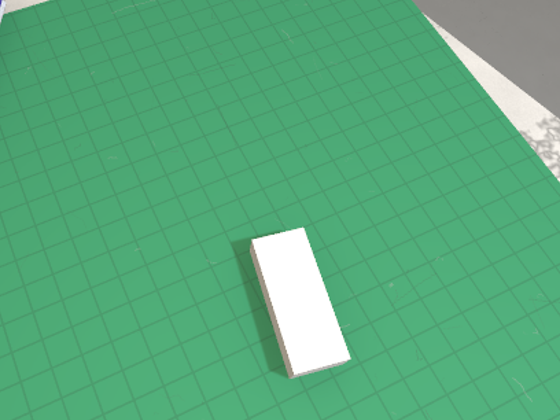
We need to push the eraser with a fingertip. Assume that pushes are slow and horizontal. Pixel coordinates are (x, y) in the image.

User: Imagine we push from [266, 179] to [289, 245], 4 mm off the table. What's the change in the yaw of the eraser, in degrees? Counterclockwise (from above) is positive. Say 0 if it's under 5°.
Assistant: 0
